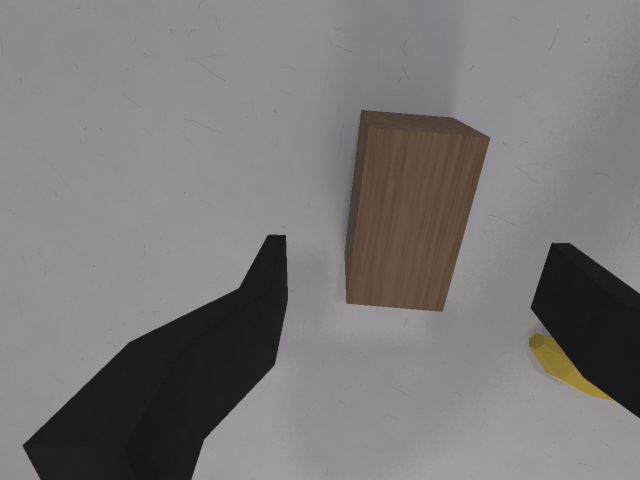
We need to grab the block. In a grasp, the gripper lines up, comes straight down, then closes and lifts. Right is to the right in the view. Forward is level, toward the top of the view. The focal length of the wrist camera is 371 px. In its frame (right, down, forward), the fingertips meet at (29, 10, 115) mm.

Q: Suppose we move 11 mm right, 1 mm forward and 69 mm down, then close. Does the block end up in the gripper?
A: Yes.

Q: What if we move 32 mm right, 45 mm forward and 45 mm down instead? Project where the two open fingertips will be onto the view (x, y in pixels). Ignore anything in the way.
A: (385, 99) and (604, 103)

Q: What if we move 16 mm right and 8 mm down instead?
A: (338, 258) and (579, 265)

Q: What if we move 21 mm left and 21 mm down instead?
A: (238, 238) and (453, 244)
